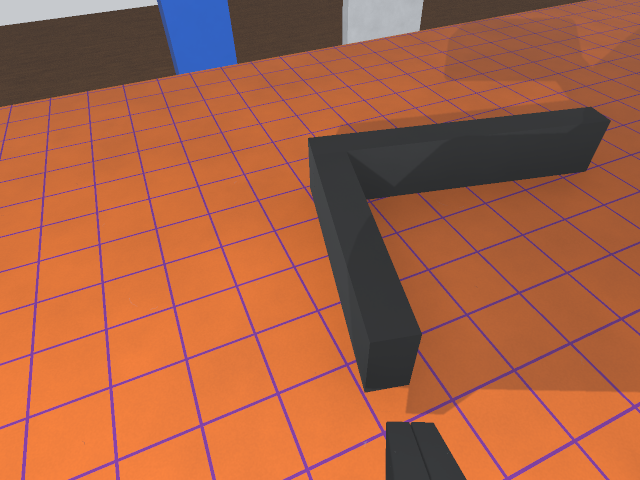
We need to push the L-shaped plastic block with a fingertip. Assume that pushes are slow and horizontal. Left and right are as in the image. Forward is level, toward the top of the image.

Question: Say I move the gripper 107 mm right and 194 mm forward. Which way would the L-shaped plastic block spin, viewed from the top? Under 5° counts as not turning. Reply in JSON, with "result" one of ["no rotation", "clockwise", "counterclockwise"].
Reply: {"result": "counterclockwise"}

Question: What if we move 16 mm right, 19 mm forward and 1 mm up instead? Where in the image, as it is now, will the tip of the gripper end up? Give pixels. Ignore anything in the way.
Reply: (453, 388)

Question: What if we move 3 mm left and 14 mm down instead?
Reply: (395, 472)

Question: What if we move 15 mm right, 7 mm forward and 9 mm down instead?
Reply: (452, 440)

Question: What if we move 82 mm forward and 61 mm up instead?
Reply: (393, 112)

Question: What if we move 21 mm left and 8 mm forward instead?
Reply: (334, 428)

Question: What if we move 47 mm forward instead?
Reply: (389, 316)

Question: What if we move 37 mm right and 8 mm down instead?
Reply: (534, 464)
